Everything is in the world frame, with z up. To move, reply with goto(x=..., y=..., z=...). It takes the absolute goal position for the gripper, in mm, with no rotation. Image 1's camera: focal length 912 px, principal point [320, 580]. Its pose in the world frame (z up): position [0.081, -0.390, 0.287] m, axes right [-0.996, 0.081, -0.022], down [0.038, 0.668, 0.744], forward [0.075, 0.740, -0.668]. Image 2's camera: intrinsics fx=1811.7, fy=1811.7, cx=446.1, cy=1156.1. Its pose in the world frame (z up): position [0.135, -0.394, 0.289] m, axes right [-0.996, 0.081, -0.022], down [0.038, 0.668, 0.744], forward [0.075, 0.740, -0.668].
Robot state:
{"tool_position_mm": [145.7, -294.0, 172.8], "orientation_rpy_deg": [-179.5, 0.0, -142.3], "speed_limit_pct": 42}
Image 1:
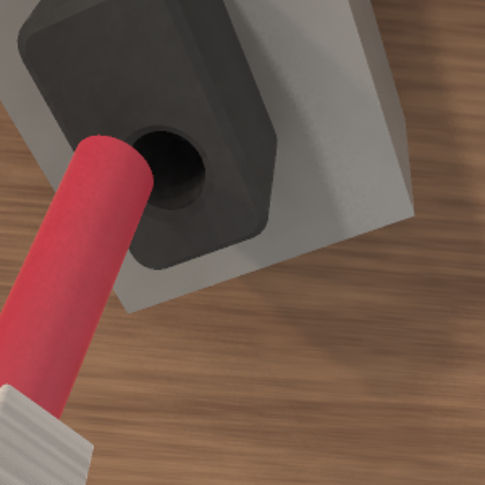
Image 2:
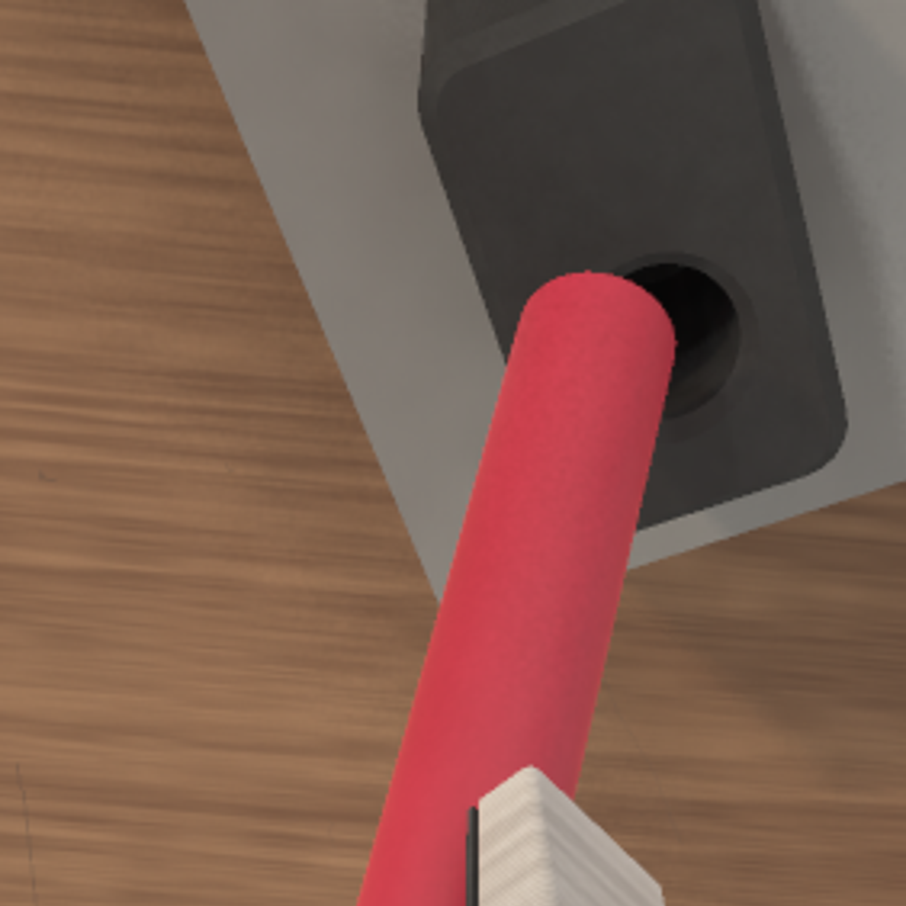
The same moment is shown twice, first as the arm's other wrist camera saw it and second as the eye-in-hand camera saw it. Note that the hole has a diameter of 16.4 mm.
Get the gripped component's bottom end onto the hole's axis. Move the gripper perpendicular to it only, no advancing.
goto(x=139.1, y=-286.9, z=172.8)
